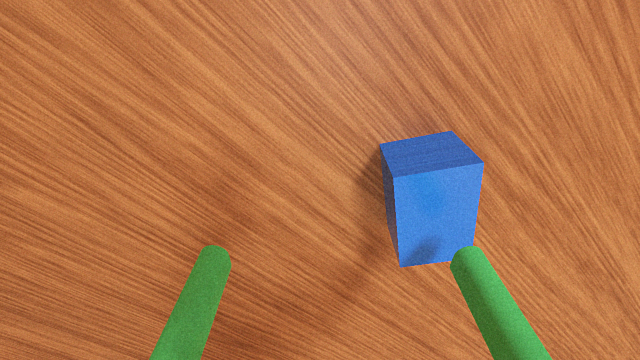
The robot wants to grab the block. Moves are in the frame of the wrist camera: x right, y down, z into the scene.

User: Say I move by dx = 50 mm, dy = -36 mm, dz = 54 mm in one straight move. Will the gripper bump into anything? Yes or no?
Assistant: Yes

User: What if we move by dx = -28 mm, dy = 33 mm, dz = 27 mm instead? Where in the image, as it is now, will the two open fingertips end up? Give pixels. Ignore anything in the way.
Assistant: [198, 302] and [381, 303]

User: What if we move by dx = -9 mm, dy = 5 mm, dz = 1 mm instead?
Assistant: [213, 269] and [432, 270]

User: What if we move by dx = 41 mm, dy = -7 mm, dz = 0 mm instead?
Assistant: [314, 243] and [536, 244]

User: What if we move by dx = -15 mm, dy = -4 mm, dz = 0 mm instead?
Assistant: [198, 252] and [420, 252]

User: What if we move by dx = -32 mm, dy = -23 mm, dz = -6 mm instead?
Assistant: [155, 212] and [387, 213]

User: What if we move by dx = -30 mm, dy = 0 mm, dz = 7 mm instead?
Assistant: [177, 255] and [386, 255]
